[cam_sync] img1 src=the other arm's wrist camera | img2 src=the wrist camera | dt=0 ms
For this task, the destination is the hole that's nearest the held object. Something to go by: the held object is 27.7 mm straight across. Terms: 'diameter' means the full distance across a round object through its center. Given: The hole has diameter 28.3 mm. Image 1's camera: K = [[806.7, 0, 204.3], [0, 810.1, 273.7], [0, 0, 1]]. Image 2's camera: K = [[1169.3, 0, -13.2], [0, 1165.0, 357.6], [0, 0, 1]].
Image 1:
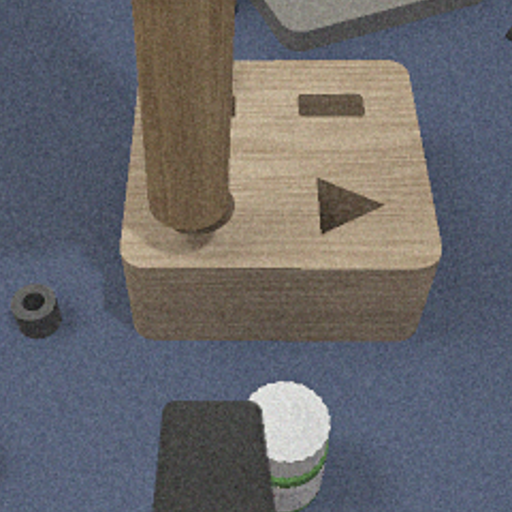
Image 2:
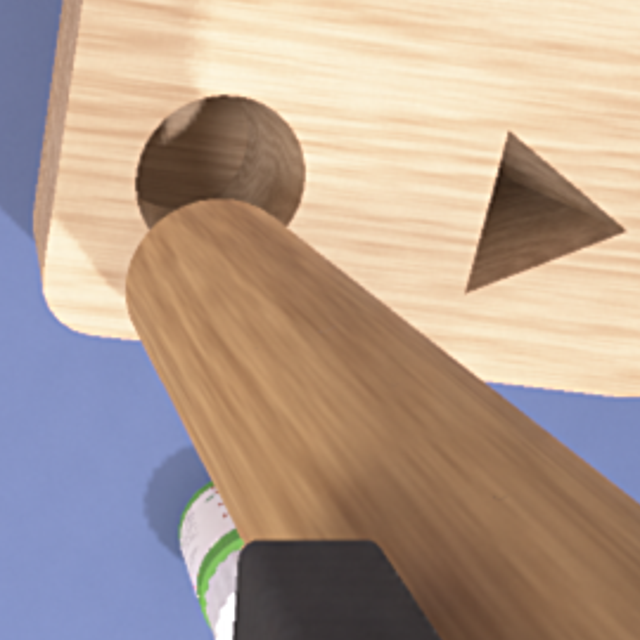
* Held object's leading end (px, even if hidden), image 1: (188, 203)
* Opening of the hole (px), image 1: (196, 205)
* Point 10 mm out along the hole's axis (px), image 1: (195, 186)
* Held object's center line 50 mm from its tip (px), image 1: (185, 89)
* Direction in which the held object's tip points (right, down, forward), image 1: [0.00, 0.61, 0.79]
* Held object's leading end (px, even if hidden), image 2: (211, 283)
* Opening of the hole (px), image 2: (220, 181)
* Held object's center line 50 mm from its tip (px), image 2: (303, 395)
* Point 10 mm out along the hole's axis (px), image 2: (232, 192)
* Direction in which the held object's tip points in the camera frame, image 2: [-0.03, -0.32, 0.95]
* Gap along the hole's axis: 16.0 mm
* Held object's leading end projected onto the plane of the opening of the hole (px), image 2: (194, 258)
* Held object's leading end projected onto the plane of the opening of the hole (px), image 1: (190, 233)
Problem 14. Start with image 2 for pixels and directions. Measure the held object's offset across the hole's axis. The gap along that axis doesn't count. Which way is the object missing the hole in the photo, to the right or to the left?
It's missing it to the left.
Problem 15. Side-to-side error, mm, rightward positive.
-3.6 mm
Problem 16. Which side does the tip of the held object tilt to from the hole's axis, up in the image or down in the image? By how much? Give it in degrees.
Down, 0.4 degrees
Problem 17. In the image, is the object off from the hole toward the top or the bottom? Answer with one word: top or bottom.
bottom
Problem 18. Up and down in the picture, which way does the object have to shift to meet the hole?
Up
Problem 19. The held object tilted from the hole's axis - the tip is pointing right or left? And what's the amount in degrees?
Left, 1.8 degrees
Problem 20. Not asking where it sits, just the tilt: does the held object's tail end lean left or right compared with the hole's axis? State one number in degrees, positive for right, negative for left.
1.8
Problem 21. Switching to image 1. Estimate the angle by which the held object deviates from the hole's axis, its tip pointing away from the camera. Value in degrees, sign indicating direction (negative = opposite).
-0.5
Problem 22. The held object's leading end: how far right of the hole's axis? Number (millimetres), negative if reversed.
-3.0
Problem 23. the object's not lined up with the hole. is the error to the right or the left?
to the left
